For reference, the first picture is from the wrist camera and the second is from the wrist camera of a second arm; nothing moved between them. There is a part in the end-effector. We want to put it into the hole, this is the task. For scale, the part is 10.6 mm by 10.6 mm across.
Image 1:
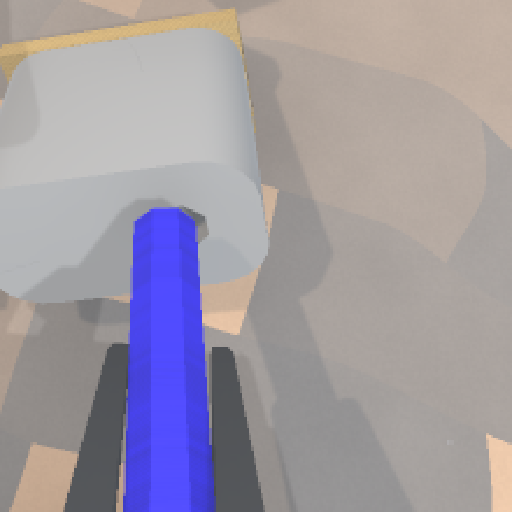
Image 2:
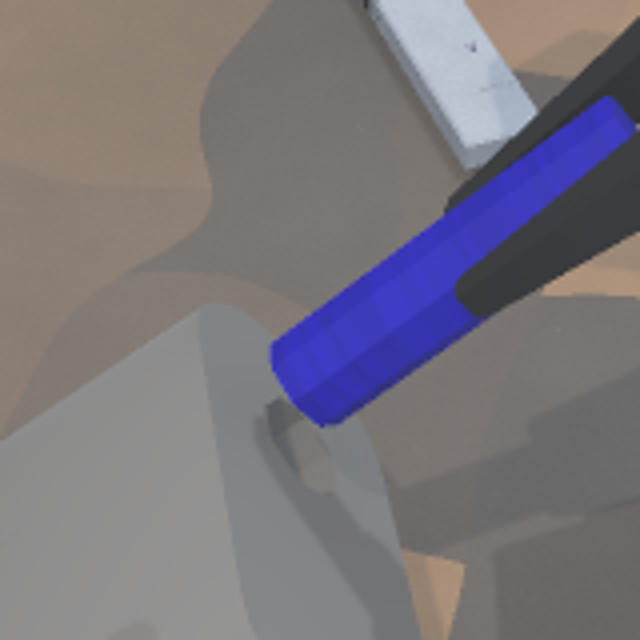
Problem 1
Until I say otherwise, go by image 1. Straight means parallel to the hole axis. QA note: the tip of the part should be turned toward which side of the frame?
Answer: Right
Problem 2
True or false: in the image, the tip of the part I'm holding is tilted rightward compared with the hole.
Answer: False
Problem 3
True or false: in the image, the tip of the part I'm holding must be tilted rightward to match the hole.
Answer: True
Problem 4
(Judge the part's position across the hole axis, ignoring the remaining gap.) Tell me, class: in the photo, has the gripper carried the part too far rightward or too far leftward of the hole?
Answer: It has carried it too far leftward.
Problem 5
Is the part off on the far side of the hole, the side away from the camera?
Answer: No
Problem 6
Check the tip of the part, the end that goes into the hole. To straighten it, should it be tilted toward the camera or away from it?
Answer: Toward the camera
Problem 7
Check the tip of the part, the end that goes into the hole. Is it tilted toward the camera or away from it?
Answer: Away from it
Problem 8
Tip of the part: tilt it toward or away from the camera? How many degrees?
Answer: Toward, 2°
